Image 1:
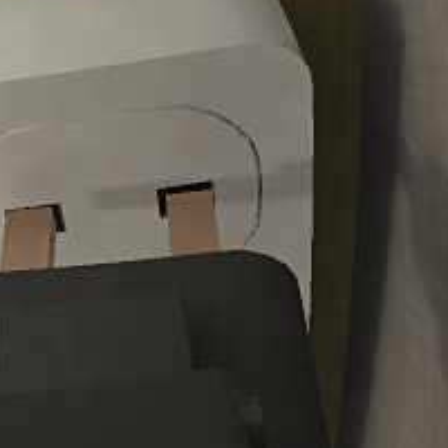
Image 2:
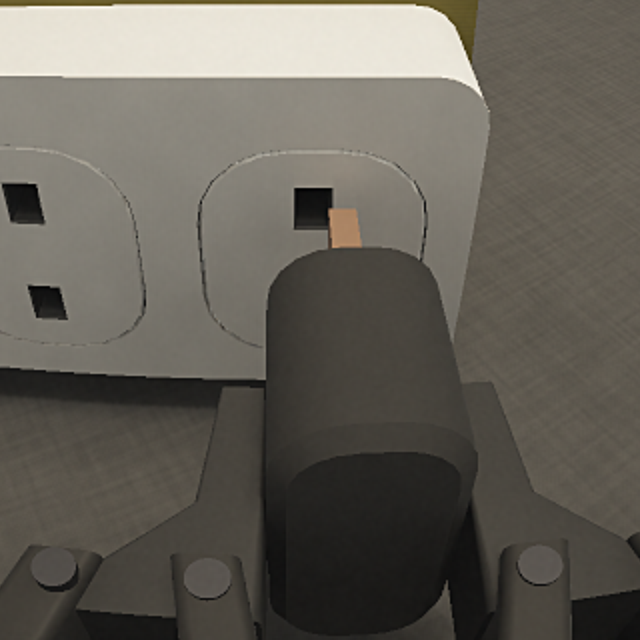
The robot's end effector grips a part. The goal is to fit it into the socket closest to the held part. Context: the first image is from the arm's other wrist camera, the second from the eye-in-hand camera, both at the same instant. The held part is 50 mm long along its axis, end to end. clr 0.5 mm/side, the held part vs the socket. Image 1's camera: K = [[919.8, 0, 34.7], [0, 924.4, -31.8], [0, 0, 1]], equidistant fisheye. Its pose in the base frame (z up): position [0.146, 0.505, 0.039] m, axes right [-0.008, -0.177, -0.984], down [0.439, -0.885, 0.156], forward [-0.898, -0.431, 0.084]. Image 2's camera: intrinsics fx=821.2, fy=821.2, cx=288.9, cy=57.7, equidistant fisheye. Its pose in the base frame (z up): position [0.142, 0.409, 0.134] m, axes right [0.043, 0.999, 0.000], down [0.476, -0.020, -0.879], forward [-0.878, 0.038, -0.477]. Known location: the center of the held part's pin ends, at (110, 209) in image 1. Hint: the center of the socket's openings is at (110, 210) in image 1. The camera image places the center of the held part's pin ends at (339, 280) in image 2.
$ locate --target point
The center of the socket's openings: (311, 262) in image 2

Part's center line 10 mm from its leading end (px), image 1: (110, 261)
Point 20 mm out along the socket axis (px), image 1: (120, 316)
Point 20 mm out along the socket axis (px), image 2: (314, 357)
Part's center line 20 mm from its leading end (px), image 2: (348, 373)
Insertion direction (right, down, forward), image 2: [0.00, -0.48, 0.88]
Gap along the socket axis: 4.0 mm
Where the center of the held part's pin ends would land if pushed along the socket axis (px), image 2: (337, 263)
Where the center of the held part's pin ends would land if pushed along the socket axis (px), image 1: (108, 189)
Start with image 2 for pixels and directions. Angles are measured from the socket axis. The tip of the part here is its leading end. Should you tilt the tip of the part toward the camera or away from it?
toward
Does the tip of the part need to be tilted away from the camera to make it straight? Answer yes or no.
no
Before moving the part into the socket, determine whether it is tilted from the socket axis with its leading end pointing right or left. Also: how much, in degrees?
1° left
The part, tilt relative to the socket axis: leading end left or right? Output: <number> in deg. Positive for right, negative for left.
-1
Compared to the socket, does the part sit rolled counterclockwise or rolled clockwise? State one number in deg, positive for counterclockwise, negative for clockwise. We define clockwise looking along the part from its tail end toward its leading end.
0
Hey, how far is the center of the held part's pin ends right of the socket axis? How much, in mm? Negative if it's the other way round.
4.1
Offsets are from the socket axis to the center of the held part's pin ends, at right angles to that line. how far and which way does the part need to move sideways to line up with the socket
4.1 mm left
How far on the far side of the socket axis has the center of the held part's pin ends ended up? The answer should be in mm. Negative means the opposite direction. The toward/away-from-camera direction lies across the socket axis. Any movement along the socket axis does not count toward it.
0.5
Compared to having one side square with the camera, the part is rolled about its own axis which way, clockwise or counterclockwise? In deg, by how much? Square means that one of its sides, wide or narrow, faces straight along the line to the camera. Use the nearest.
6° clockwise
